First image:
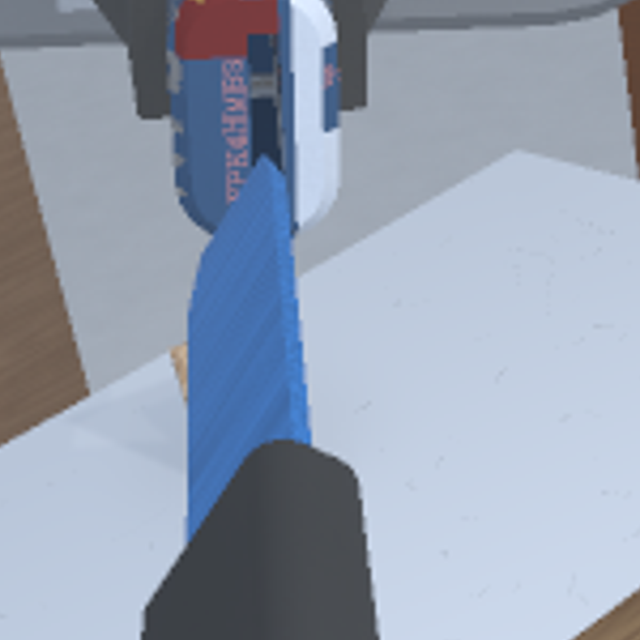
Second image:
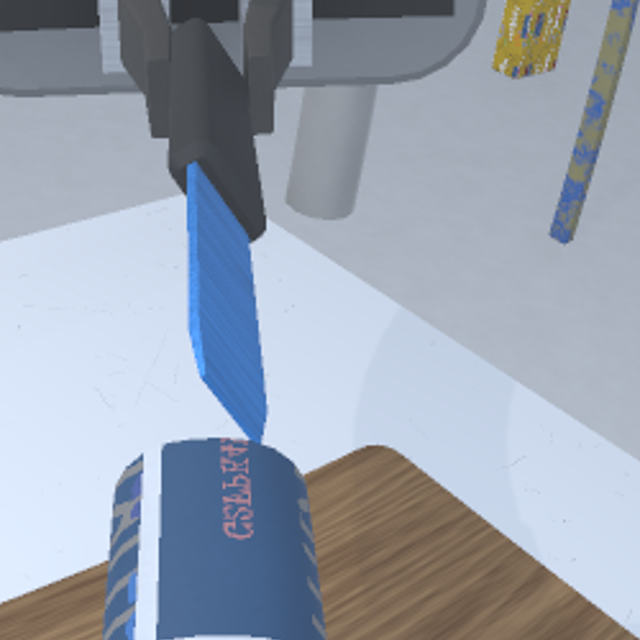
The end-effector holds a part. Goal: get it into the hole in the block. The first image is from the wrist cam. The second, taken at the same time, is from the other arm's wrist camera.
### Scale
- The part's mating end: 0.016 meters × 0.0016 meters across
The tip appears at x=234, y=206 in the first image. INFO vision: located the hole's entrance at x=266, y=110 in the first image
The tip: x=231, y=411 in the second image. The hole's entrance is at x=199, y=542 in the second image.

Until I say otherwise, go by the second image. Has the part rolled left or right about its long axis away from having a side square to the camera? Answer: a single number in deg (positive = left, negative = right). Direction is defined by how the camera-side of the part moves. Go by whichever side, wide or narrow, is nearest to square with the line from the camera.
29
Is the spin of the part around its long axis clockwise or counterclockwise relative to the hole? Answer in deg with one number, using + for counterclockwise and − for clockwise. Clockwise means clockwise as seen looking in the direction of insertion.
-31
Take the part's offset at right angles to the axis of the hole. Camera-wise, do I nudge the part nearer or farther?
nearer
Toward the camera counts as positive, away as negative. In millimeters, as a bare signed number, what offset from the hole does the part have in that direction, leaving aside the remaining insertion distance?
-0.6
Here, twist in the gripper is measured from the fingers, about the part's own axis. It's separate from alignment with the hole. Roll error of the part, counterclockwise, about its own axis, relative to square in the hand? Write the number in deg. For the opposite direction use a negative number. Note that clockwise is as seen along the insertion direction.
-31
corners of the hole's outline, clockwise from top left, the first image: x=247, y=34, x=279, y=32, x=284, y=184, x=253, y=186
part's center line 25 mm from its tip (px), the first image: x=240, y=334
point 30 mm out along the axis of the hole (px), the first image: x=277, y=235
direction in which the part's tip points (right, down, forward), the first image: [0.03, -0.42, 0.91]
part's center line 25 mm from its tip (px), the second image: x=224, y=299
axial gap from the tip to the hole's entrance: 22.3 mm
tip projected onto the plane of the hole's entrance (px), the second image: x=238, y=545
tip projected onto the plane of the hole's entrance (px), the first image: x=230, y=117
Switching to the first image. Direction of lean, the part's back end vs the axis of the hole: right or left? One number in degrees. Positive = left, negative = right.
0
